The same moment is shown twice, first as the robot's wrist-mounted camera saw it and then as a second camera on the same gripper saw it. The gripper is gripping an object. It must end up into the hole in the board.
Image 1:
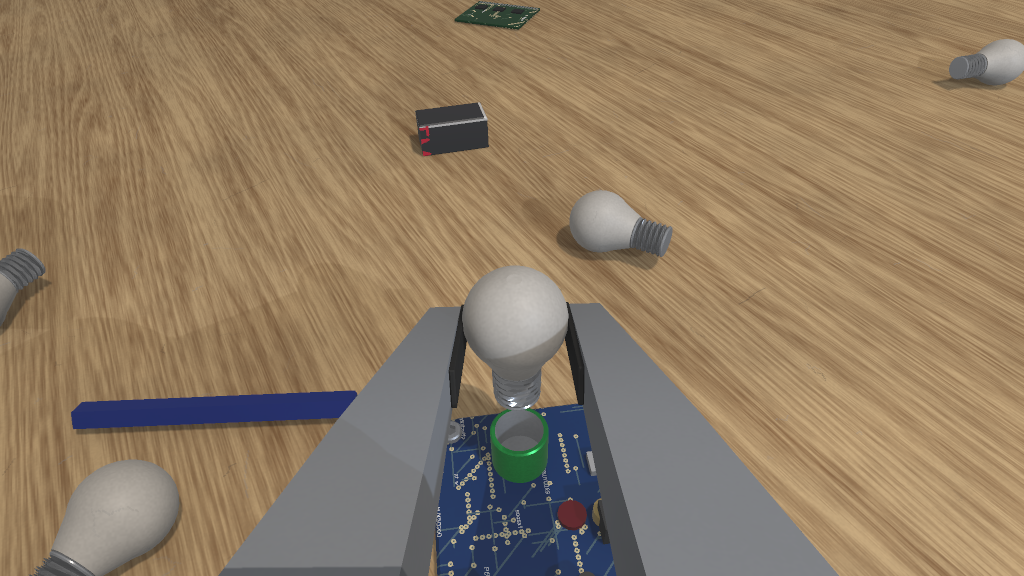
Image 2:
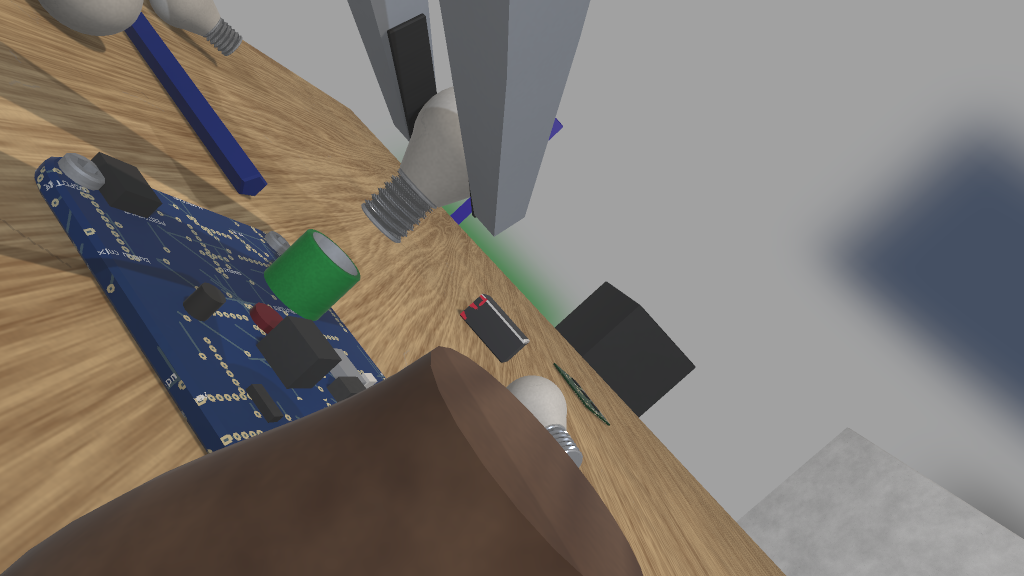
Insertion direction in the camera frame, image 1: [0.02, 0.74, 0.68]
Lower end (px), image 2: (379, 224)
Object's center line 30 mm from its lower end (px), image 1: (514, 306)
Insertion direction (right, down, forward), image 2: [-0.74, 0.67, 0.07]
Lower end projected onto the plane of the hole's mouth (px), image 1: (517, 417)

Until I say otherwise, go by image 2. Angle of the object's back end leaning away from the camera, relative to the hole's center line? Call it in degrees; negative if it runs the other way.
0.0
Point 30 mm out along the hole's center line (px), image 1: (517, 351)

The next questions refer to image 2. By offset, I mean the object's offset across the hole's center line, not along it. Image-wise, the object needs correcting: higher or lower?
Higher

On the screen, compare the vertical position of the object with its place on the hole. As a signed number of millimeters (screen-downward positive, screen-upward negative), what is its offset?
+1.9 mm
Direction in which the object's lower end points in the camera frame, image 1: [0.02, 0.74, 0.68]

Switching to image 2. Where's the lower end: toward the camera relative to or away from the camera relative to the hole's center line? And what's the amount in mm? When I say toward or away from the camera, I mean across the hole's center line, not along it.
Away, 3.2 mm
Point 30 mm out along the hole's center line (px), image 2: (437, 156)
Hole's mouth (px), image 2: (335, 253)
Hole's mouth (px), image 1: (519, 429)
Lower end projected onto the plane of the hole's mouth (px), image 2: (344, 257)
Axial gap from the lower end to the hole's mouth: 10.6 mm
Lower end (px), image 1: (517, 392)
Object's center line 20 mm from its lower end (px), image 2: (446, 161)

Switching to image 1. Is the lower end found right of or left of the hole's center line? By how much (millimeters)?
Left, 0.3 mm
